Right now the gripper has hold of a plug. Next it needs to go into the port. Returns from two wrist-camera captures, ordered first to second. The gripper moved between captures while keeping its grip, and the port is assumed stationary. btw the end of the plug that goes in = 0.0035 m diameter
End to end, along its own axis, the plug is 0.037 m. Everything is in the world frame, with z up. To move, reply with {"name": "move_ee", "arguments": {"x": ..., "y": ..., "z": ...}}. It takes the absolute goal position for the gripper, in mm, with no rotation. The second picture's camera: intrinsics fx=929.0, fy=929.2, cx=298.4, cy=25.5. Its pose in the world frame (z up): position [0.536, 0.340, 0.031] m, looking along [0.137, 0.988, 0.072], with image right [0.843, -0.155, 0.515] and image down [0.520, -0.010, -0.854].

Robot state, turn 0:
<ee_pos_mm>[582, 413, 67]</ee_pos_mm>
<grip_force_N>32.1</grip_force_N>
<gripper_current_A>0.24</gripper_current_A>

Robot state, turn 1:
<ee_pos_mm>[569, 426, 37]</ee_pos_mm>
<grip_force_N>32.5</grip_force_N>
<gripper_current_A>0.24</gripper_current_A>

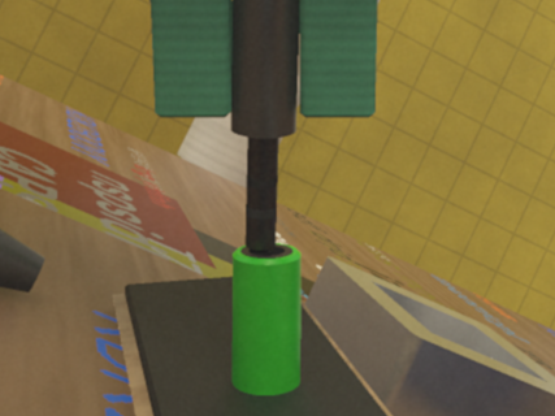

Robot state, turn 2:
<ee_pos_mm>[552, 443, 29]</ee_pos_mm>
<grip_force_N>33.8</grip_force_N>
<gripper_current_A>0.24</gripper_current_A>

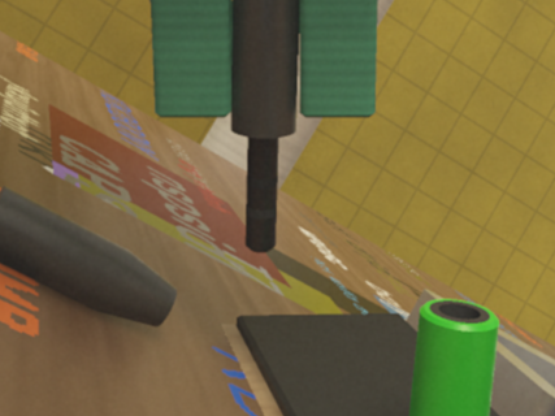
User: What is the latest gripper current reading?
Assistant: 0.24 A
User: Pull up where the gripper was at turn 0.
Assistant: [582, 413, 67]
